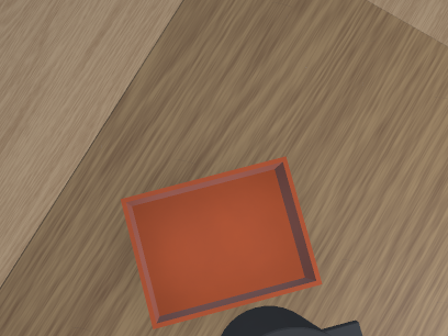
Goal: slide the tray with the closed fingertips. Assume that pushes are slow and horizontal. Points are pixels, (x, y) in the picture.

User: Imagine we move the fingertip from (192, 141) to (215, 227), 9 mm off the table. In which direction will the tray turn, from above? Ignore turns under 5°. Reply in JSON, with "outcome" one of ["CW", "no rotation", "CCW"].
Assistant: {"outcome": "no rotation"}
